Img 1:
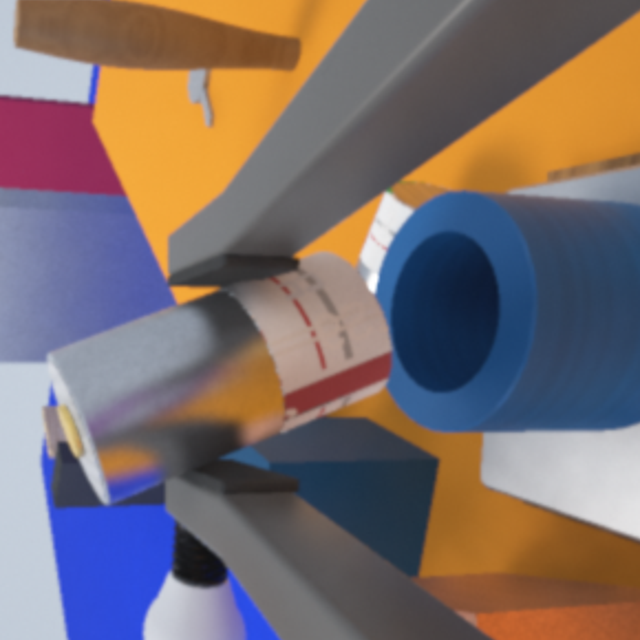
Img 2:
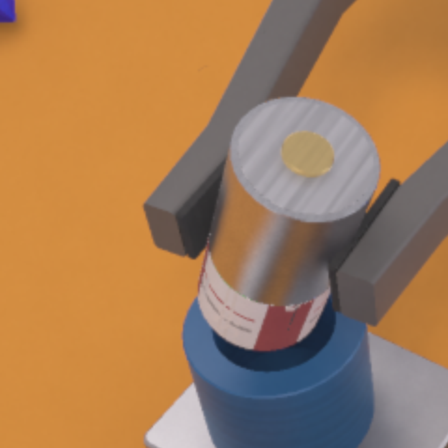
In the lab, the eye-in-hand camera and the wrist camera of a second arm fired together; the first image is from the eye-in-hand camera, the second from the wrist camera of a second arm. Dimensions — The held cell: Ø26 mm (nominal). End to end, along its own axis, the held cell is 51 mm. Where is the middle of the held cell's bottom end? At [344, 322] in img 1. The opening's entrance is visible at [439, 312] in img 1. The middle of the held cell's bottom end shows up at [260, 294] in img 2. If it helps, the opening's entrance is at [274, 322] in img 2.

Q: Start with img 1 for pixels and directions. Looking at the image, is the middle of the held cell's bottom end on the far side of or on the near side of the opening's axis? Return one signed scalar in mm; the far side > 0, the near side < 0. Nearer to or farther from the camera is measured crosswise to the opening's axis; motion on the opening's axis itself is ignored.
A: 5

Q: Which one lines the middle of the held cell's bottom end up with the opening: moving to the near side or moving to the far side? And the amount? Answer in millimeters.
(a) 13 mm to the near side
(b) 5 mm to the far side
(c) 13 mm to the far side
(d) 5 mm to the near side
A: d

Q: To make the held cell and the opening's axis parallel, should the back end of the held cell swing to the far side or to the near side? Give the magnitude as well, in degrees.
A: 1 degree to the near side

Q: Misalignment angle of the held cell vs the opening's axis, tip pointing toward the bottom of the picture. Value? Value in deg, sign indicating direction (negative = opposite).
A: -21

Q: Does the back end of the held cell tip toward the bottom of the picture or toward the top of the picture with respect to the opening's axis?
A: down

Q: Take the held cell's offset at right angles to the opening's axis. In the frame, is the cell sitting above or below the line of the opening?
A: Below

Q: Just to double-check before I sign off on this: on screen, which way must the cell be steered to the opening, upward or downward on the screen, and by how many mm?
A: Upward, 2 mm
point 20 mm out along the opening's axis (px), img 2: [262, 260]
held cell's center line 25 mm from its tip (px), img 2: [281, 232]
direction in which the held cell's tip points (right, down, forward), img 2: [-0.27, 0.51, 0.82]
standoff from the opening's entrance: 15 mm
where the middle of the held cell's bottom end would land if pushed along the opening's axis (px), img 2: [269, 340]
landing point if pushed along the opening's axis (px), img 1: [421, 324]

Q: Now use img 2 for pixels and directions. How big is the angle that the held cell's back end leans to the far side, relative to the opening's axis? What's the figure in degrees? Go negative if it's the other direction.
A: -16
